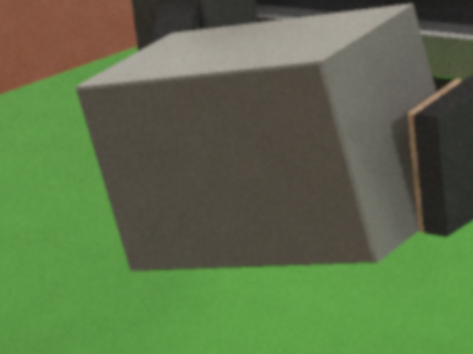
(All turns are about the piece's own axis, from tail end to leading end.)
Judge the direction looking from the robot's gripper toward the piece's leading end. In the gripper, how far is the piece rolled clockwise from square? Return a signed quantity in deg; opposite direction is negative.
11
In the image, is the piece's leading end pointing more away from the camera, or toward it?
toward
